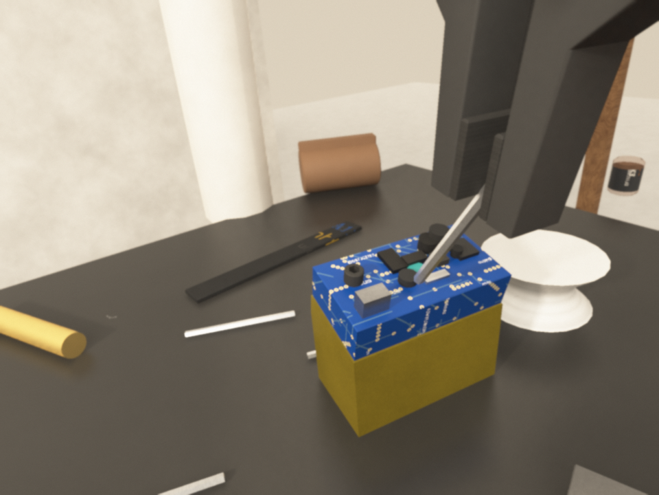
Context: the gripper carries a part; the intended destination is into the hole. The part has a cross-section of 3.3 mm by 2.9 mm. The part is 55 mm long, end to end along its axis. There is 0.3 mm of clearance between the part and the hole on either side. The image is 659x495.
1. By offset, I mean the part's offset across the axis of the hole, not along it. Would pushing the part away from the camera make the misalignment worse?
No
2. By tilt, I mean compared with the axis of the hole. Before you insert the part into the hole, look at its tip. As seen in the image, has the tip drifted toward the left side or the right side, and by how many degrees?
The left side, 14 degrees
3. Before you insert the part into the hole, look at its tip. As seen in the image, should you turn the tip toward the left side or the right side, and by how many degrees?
The right side, 14 degrees
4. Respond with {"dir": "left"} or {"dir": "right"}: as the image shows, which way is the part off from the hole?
{"dir": "right"}
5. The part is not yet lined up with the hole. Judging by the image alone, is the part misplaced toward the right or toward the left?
Toward the right
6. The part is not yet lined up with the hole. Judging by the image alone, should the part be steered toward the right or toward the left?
Toward the left
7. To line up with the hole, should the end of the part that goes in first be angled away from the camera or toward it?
toward
